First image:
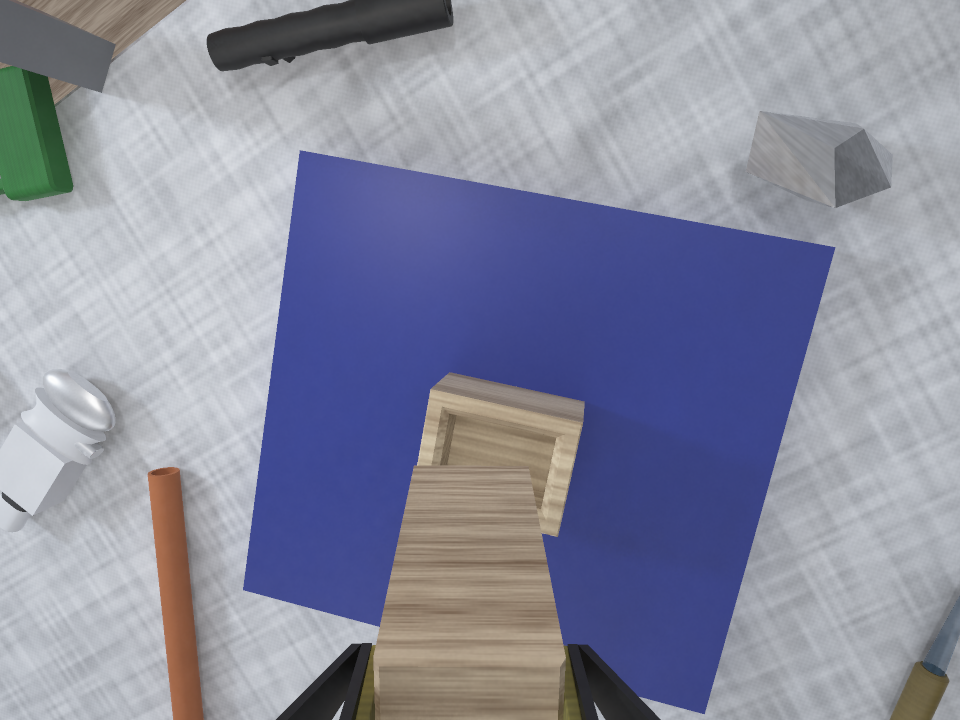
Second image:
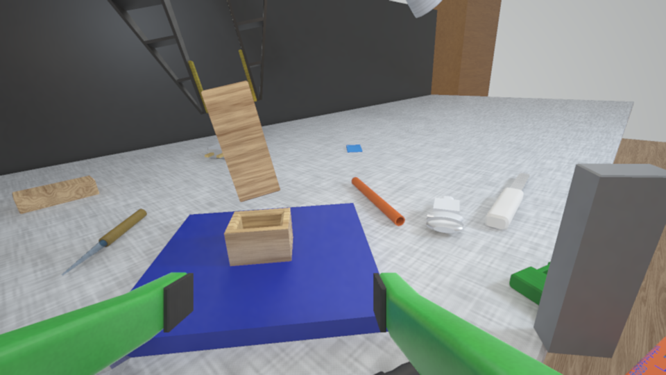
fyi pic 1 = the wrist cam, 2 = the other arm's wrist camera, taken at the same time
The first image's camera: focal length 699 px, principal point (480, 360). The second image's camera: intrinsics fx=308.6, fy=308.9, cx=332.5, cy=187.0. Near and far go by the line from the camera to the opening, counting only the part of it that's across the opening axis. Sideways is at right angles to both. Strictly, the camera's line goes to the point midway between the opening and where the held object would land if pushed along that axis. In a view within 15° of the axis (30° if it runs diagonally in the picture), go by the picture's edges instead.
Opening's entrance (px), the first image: (494, 463)
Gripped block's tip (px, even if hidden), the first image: (471, 499)
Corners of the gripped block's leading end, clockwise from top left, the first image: (418, 467), (524, 468), (522, 531), (418, 530)
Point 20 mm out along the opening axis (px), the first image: (482, 489)
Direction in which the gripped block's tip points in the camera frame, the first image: [-0.01, -0.24, 0.97]
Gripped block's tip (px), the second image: (260, 192)
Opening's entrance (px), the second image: (259, 219)
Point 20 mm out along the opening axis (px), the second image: (255, 193)
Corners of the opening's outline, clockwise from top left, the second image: (240, 214), (281, 211), (279, 224), (235, 228)
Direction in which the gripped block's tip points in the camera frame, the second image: [0.22, 0.92, 0.33]
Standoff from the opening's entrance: 18.3 mm
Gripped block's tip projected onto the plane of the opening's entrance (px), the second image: (263, 216)
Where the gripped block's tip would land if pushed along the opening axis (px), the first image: (482, 475)
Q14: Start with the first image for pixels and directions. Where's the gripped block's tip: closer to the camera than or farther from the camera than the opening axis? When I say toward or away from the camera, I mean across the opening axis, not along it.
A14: Farther
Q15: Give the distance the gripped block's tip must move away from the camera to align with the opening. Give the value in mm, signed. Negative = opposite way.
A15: -4.4
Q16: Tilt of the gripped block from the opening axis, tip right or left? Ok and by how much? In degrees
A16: Left, 11°
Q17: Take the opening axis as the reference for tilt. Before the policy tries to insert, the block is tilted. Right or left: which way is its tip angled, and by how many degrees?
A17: Left, 11 degrees
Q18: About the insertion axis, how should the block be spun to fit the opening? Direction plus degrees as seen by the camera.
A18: CW 10°
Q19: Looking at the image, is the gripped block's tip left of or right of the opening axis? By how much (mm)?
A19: Left, 1.4 mm
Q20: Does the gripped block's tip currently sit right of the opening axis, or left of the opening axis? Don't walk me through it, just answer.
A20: Left
